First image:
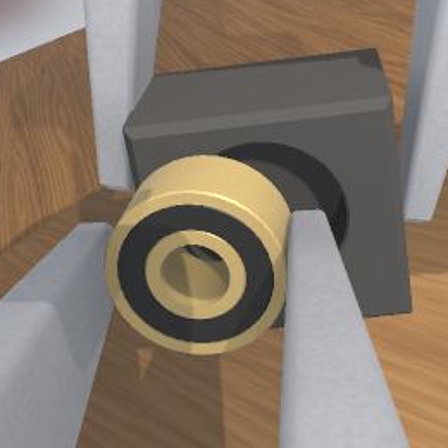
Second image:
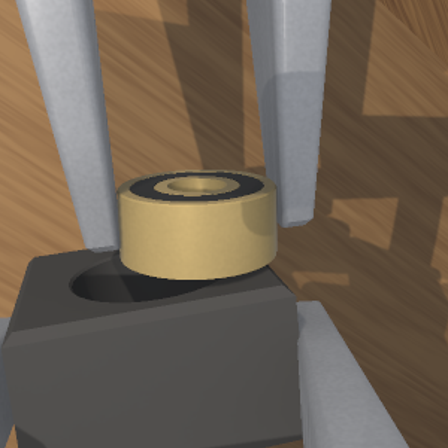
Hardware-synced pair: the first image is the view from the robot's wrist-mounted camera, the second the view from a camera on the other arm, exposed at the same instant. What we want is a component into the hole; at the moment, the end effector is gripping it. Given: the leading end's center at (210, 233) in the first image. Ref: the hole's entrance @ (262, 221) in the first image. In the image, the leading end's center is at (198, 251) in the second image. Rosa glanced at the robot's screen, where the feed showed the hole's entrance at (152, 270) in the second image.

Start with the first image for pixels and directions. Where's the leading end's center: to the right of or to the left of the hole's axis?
left
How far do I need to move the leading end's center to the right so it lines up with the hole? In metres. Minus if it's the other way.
+0.0087
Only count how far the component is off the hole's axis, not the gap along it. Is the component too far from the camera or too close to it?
Too far from the camera, by 2.0 mm.
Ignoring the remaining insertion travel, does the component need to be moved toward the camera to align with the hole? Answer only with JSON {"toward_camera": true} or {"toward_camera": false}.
{"toward_camera": true}
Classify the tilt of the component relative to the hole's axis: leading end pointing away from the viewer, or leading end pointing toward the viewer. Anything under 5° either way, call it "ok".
ok
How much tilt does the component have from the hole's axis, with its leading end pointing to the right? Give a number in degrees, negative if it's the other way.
+5
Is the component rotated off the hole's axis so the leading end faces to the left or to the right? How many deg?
5° right
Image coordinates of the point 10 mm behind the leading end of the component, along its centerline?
(198, 266)
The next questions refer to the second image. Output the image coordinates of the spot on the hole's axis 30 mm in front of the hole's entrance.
(132, 109)
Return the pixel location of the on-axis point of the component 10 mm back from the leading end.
(197, 199)
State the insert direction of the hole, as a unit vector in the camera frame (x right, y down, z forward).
[0.10, 0.98, 0.17]
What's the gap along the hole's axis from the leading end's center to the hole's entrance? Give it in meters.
0.0024 m
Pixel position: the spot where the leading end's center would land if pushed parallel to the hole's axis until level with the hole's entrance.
(200, 263)
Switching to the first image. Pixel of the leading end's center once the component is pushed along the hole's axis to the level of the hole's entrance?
(211, 225)
